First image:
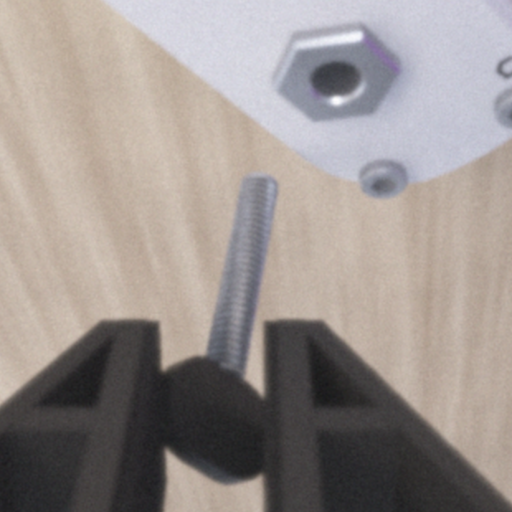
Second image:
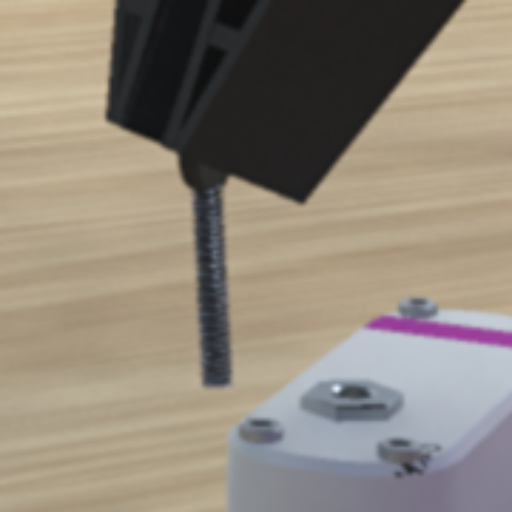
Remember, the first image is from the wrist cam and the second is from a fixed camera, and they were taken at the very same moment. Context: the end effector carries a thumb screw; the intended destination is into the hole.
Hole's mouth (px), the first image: (336,82)
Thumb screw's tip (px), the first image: (260,183)
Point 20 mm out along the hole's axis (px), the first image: (350,259)
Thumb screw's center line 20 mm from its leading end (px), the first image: (227,353)
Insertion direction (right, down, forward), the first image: [0.00, -0.73, 0.68]
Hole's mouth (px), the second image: (352,392)
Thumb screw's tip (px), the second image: (217,385)
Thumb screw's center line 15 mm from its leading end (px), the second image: (210,253)
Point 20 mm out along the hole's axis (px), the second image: (358,219)
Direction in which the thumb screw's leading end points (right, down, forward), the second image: [0.03, 0.94, 0.34]
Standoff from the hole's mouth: 0.4 mm
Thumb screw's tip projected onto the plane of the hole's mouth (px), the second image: (217,389)
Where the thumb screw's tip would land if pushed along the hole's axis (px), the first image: (260,180)
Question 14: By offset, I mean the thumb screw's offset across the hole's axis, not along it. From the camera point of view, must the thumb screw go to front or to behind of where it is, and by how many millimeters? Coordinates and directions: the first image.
To front, 13.6 mm
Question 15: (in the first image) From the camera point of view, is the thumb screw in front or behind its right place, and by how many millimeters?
Behind, 13.6 mm
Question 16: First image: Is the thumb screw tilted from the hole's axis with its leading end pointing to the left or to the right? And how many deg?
9° right
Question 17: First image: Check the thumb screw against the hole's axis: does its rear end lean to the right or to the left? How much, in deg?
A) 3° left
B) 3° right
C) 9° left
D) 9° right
C
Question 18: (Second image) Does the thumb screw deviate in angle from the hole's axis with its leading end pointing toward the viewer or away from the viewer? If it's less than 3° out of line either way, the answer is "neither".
Toward
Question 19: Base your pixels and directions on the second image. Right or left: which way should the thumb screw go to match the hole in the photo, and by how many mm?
Right, 15.6 mm
